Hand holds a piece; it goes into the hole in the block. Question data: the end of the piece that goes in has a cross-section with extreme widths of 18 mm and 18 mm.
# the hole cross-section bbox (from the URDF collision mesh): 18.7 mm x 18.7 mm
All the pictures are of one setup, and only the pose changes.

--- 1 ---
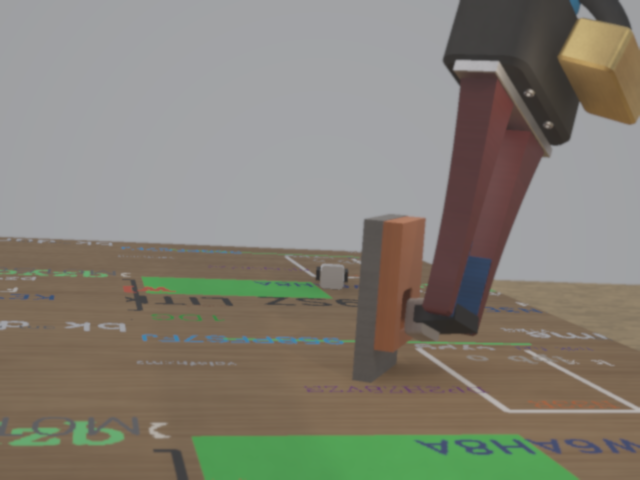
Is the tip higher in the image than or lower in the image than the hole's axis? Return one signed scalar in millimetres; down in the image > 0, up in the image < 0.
4.9

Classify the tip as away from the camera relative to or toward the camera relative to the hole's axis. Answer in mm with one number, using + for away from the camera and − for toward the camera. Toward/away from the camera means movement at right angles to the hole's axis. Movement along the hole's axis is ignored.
1.1

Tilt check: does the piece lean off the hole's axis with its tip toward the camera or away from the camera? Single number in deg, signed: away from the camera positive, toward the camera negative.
16

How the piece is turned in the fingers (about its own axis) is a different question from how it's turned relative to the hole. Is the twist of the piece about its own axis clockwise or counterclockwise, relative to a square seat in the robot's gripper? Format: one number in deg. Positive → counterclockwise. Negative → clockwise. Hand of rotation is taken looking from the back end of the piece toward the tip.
1

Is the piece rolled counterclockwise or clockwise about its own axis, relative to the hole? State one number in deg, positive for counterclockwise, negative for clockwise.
-24

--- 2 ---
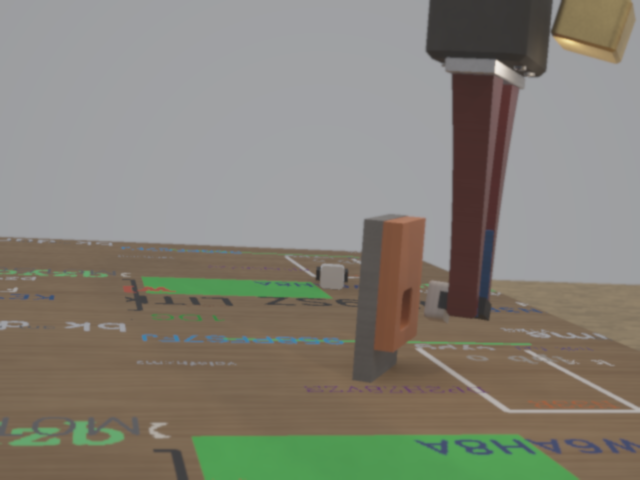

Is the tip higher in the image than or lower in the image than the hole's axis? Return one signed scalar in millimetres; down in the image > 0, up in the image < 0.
-5.6

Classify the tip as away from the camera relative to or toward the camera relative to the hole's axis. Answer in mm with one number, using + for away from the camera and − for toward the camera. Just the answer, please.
0.3

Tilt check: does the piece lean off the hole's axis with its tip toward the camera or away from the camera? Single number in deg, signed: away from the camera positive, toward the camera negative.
-2

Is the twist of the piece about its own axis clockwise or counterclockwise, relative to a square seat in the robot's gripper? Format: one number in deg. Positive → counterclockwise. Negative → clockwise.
-16

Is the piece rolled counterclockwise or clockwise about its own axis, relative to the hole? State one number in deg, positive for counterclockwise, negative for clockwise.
-16

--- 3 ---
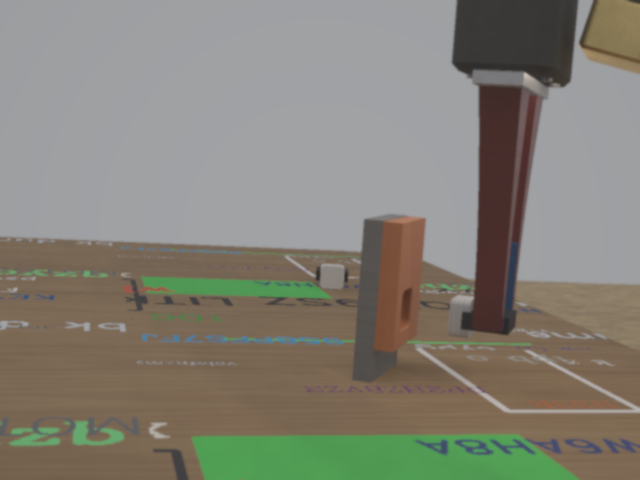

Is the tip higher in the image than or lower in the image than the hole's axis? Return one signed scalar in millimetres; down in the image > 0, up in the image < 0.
0.0

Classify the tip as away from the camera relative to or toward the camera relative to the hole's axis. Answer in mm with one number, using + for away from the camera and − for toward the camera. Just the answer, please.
0.0

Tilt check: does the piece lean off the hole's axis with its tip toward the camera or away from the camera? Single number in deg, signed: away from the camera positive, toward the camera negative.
0

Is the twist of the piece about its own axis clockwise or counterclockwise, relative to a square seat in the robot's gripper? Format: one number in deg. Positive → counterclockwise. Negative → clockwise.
0

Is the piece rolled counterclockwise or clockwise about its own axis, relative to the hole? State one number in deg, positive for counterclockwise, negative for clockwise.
0

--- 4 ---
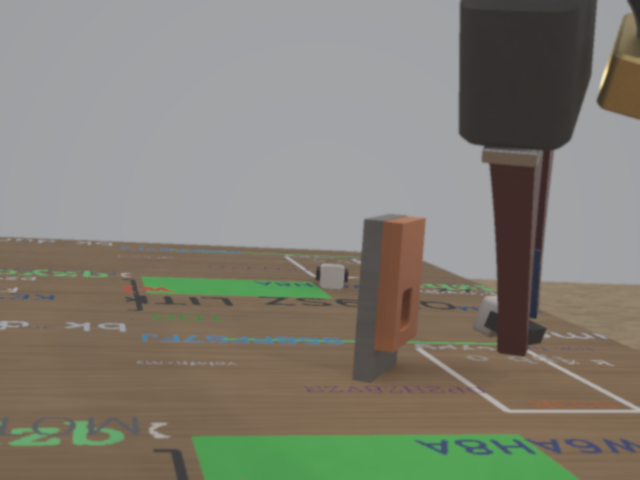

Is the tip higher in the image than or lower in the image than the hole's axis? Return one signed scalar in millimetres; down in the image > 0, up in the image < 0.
-3.4

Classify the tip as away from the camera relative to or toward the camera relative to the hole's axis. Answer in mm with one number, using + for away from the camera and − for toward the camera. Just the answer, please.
15.1

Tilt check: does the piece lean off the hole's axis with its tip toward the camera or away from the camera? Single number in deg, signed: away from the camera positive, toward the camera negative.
10

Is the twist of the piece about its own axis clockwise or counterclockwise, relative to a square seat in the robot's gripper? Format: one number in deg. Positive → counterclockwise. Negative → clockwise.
-26

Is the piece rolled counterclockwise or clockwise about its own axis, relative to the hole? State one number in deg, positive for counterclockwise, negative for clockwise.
-4
